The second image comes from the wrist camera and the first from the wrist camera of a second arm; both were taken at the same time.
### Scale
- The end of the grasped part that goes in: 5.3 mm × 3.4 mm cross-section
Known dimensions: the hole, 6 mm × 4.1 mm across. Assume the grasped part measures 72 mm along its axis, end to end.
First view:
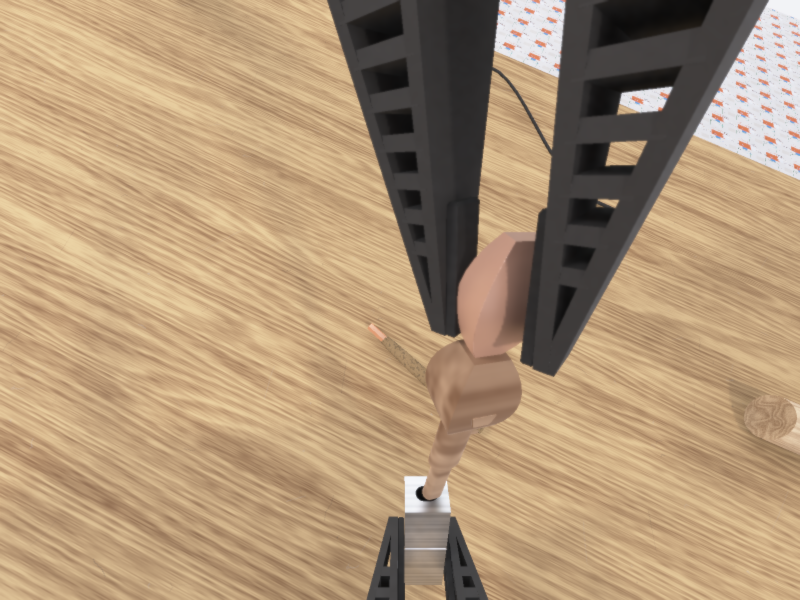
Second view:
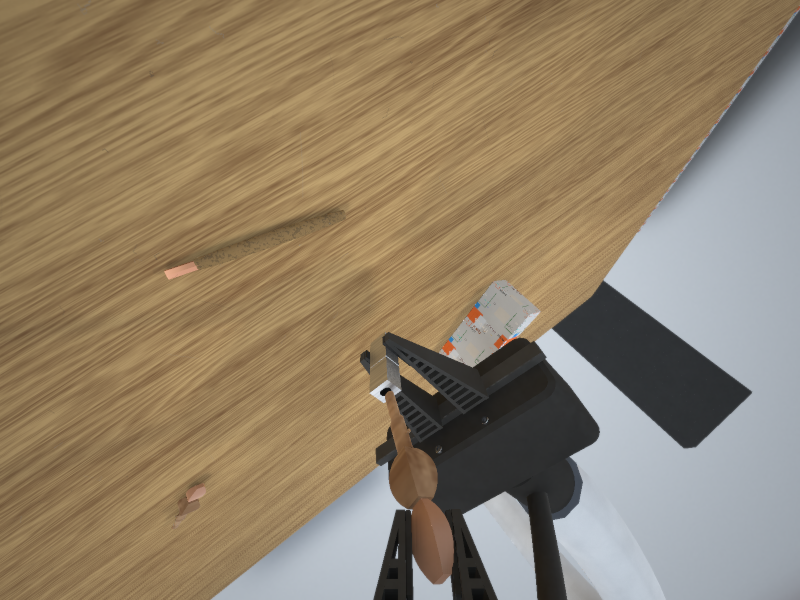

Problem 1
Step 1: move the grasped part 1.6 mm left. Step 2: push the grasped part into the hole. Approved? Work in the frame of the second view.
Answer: Not yet. Swing the grasped part's rear end 10° left, pivoting on its tip. Turn it 18° clockwise, as seen from its rear end. Then make that move, and guide it straight in.

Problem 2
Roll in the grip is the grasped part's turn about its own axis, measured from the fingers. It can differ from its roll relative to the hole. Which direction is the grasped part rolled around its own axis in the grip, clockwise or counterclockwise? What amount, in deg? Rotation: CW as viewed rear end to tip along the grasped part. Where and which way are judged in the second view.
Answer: Clockwise, 31°
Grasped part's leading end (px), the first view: (431, 492)
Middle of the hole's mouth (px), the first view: (426, 493)
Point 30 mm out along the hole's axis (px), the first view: (431, 412)
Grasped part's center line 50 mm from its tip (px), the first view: (482, 354)
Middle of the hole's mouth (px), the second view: (385, 391)
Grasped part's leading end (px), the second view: (389, 394)
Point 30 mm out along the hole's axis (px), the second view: (388, 447)
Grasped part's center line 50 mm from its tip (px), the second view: (419, 500)
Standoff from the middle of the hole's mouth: 2.1 mm
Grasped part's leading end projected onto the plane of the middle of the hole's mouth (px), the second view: (388, 391)
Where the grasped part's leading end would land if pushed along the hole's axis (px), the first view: (431, 497)

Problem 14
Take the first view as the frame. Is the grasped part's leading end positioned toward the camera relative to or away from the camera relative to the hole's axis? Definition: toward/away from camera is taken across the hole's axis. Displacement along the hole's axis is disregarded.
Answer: Toward

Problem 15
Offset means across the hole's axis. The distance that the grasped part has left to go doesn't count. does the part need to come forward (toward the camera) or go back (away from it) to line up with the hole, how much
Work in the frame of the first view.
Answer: back, 0.8 mm
